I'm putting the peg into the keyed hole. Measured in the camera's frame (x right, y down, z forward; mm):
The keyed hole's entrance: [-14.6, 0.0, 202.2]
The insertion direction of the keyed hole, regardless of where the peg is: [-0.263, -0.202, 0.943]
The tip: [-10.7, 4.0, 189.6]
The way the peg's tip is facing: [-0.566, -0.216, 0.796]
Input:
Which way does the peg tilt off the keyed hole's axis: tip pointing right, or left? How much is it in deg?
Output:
19 degrees left
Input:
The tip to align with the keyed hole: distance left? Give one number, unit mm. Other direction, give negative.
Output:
0.3
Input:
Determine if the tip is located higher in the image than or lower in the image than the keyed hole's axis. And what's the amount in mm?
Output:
1.2 mm lower
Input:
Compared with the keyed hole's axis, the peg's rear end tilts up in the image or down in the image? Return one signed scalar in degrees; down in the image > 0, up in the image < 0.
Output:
3
